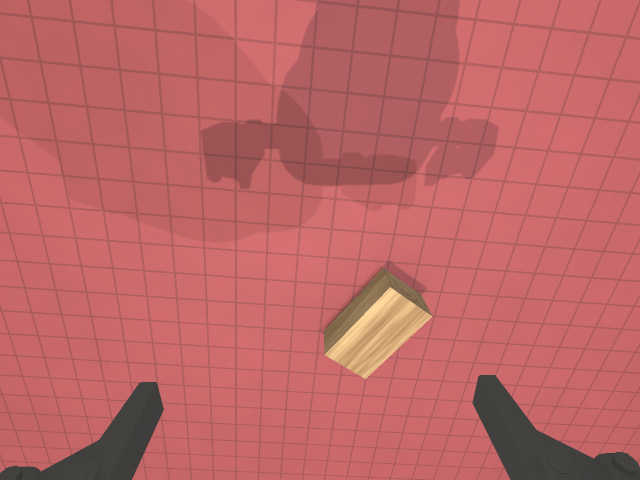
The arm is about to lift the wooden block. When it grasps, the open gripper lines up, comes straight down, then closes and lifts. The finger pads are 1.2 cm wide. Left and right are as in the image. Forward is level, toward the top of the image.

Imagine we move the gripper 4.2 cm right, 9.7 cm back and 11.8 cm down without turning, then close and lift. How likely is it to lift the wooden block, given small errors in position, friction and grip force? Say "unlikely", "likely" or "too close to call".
unlikely

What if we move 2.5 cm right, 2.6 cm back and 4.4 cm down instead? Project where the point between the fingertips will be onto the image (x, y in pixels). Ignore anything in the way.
(372, 356)

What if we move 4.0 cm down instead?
(317, 314)

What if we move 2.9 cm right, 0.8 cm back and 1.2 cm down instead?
(402, 381)

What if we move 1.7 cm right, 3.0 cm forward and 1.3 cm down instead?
(373, 284)

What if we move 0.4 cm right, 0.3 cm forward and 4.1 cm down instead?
(328, 307)

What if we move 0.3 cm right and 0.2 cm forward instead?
(329, 388)

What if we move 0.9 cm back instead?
(318, 413)

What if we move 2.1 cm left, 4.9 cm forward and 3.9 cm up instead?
(182, 357)
